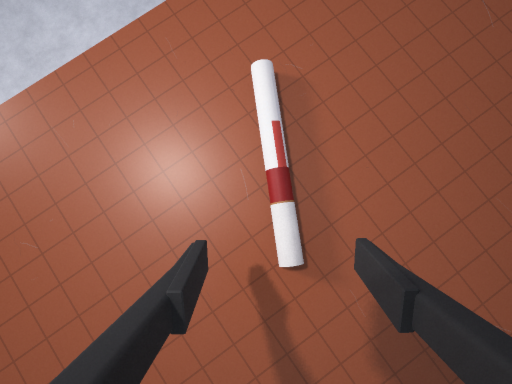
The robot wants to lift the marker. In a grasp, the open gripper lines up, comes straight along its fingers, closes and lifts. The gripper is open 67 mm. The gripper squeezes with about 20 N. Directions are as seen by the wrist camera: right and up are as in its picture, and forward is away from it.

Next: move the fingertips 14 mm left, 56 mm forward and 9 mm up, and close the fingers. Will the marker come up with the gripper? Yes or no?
Yes
